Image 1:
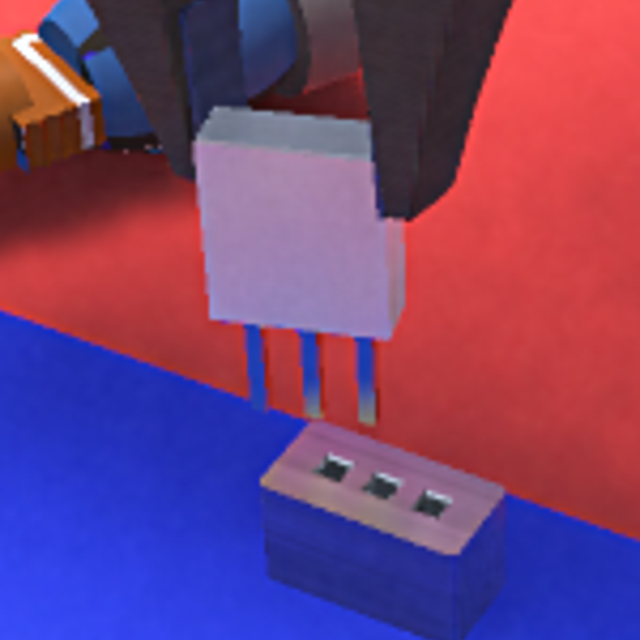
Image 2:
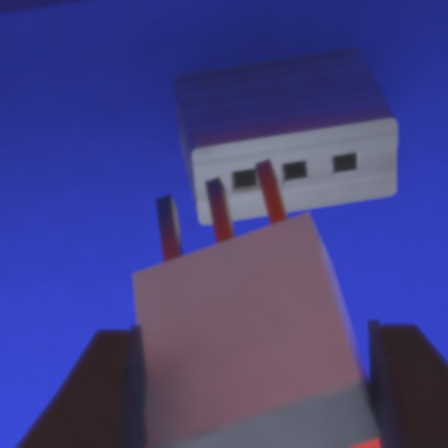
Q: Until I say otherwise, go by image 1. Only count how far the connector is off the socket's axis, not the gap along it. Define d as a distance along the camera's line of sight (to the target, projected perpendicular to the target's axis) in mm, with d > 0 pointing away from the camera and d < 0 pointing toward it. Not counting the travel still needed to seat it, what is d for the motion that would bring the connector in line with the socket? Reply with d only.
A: -7
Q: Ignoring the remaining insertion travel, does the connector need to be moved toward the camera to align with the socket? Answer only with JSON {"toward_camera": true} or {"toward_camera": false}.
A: {"toward_camera": true}
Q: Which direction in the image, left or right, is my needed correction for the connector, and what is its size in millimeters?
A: Right, 6 mm
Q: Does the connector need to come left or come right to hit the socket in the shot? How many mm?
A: Right, 6 mm
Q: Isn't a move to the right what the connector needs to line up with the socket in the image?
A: Yes
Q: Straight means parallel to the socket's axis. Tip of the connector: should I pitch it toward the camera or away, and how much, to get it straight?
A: Away, 5.1°
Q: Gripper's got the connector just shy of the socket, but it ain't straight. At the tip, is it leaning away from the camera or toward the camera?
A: Toward
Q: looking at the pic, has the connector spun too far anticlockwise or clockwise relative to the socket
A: anticlockwise
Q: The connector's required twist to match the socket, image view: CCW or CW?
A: CW
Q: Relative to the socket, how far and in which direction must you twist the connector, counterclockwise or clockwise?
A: Twist it 15.9° clockwise.
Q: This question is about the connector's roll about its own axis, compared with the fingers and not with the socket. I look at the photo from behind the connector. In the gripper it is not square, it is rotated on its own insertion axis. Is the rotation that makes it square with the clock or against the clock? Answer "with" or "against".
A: with
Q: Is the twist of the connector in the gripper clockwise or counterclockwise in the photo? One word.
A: counterclockwise
